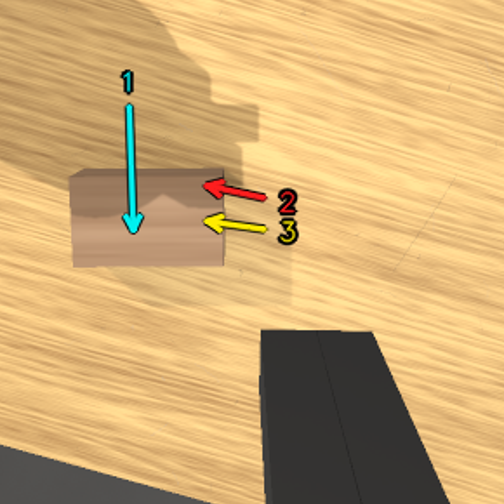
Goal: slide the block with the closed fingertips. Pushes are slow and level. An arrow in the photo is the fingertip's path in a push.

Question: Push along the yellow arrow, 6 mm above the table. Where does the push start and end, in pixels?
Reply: From (263, 229) to (207, 221)

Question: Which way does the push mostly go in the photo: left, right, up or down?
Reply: left

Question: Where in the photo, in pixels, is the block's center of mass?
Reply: (151, 216)

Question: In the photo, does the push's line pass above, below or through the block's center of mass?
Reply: Through it

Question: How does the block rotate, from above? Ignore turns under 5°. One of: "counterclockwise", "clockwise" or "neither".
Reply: neither
